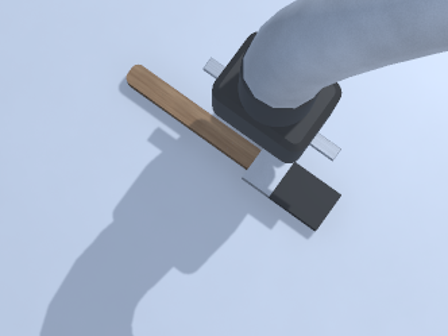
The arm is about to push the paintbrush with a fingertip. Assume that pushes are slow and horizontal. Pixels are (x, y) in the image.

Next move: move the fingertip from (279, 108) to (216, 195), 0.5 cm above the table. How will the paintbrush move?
It slides, and turns clockwise by about 25° (seen from above).
